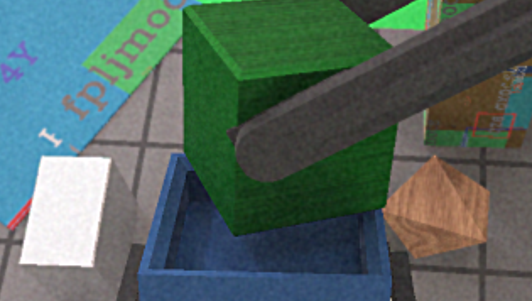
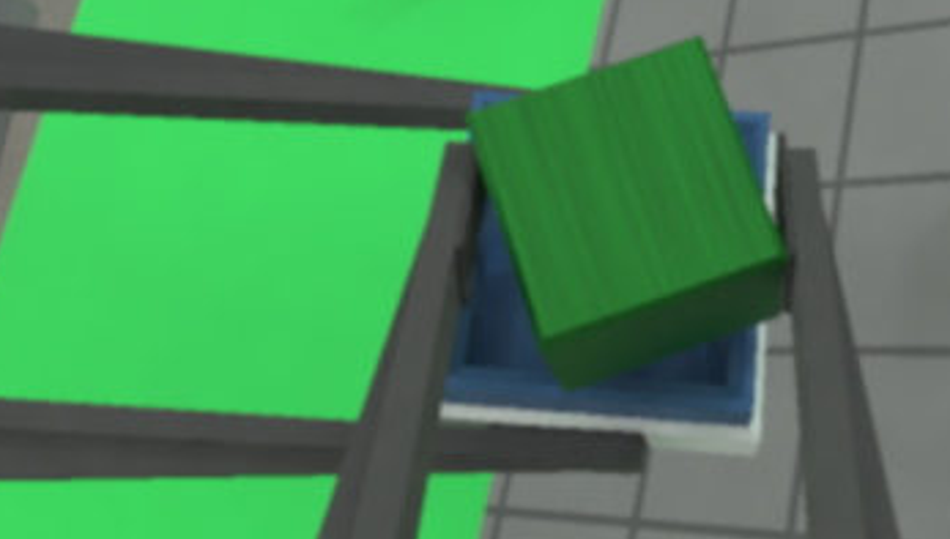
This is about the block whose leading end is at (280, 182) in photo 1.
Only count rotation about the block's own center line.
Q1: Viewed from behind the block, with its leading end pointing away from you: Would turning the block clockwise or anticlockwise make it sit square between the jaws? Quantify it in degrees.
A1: 20° clockwise
